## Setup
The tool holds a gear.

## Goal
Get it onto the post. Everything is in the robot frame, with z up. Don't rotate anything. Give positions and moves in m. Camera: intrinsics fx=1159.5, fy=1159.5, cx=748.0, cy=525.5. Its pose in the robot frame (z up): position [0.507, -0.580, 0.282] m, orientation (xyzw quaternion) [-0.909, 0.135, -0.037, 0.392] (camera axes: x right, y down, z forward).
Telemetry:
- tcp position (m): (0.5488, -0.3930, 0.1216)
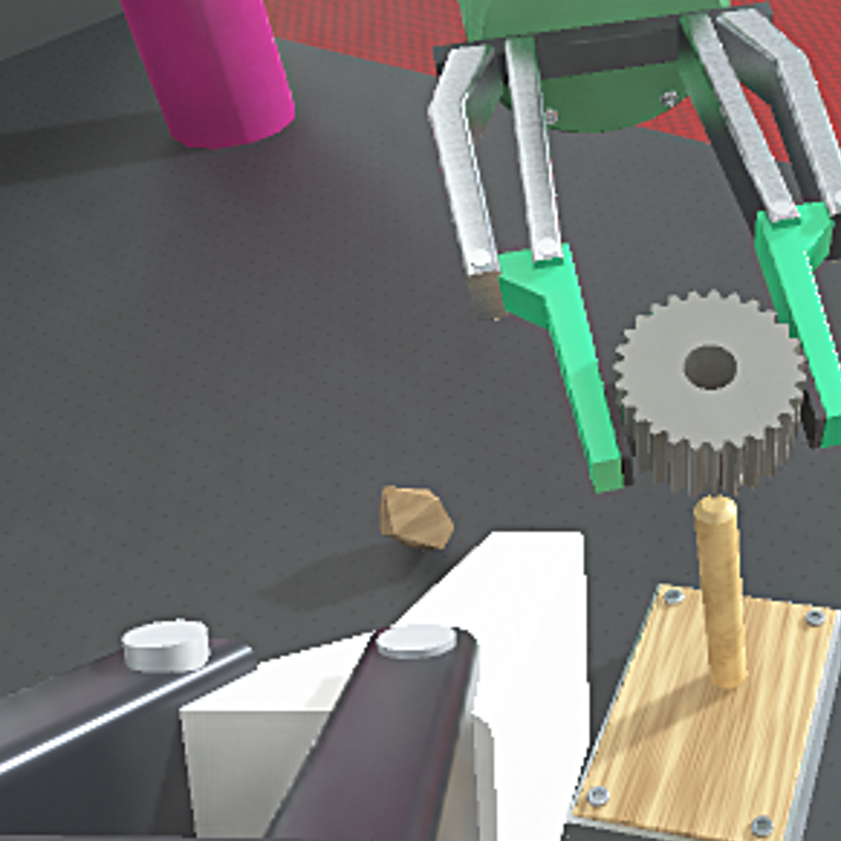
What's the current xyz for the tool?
(0.5488, -0.3930, 0.1216)

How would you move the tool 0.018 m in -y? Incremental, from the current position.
(0.0000, -0.0180, 0.0000)

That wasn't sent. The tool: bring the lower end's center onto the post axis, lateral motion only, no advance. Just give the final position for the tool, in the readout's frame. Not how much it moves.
(0.5489, -0.3926, 0.1216)
